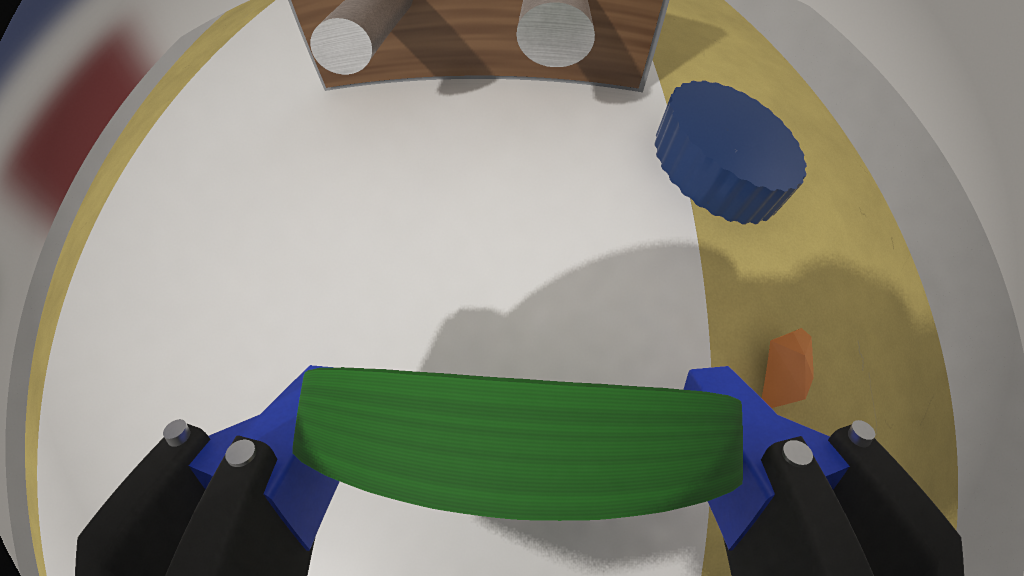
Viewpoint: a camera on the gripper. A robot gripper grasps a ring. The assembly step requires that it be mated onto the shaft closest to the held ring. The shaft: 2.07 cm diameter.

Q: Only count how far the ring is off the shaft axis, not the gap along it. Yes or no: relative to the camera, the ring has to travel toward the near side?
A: Yes
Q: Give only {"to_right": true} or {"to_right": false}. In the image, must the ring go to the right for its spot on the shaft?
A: {"to_right": true}
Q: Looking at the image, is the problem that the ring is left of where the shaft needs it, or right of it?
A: It's left of it.
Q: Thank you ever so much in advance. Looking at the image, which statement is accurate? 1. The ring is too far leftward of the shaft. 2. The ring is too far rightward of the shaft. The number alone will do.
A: 1
